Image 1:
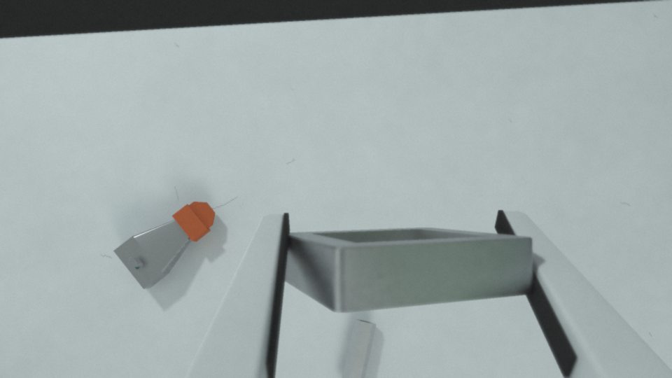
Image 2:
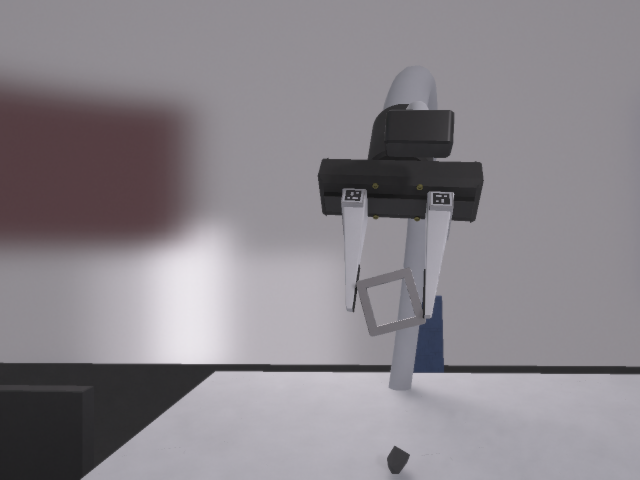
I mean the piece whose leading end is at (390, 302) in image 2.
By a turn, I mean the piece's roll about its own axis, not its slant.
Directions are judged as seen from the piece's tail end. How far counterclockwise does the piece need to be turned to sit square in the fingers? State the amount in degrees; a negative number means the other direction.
+19.2

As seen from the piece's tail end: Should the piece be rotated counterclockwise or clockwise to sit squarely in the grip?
counterclockwise

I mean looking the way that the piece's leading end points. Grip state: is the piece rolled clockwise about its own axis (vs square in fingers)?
yes

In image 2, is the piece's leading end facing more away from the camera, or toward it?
toward

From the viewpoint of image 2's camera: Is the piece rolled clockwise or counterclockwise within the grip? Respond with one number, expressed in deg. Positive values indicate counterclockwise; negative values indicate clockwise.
+19.2
